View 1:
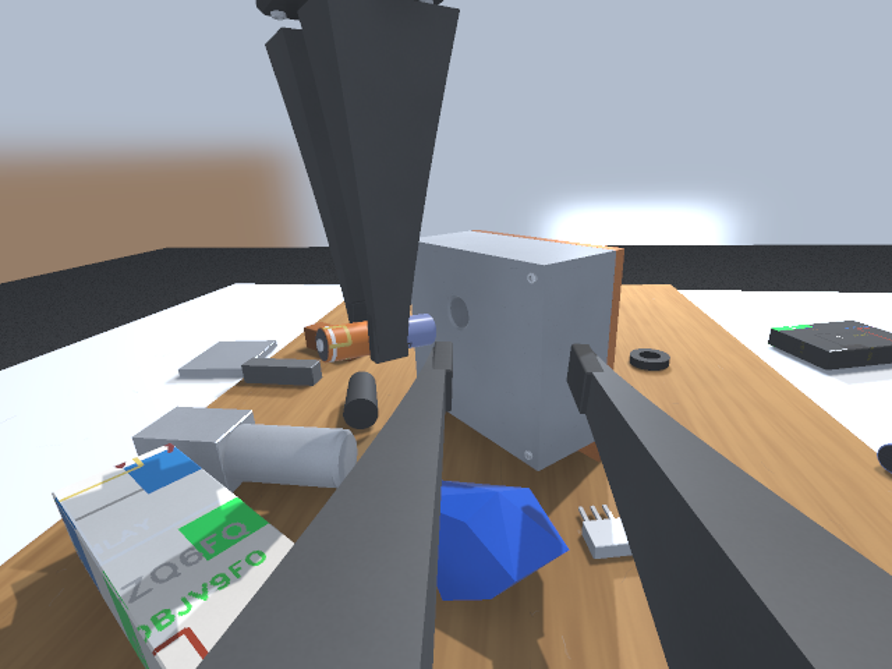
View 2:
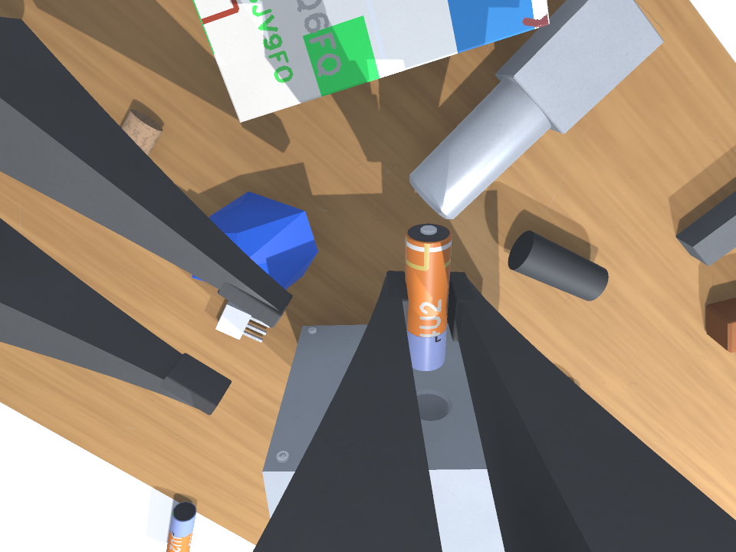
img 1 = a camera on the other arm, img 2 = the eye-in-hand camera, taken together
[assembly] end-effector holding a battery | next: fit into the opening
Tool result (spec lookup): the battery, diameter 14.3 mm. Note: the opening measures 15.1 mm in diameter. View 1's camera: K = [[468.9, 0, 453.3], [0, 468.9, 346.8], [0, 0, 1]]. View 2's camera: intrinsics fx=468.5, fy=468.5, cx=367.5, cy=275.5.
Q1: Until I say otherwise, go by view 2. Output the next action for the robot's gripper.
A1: Tilt the battery's back end 6° away from the camera, pivoting on its leading end. Move the battery 0.19 cm right and 0.34 cm toward the camera. Then slide it straight in.
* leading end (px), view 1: (428, 329)
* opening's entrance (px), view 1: (457, 313)
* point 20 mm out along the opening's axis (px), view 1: (421, 321)
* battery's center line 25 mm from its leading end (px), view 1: (378, 336)
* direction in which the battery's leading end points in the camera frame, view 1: [0.81, -0.15, 0.57]
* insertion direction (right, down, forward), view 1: [0.81, -0.24, 0.53]
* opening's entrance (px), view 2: (428, 404)
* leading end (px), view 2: (424, 358)
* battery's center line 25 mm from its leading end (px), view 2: (426, 300)
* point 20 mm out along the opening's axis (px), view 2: (430, 359)
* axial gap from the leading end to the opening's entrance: 1.78 cm
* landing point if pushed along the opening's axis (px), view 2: (423, 398)
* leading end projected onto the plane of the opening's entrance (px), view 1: (459, 320)
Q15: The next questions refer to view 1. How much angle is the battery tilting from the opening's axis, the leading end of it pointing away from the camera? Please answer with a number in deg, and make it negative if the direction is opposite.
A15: 2
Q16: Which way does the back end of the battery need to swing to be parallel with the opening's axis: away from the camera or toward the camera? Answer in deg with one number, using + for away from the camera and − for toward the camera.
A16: 2
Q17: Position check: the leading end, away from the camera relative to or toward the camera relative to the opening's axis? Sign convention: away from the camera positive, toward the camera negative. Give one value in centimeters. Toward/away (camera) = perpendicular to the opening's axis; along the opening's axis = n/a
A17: -0.01
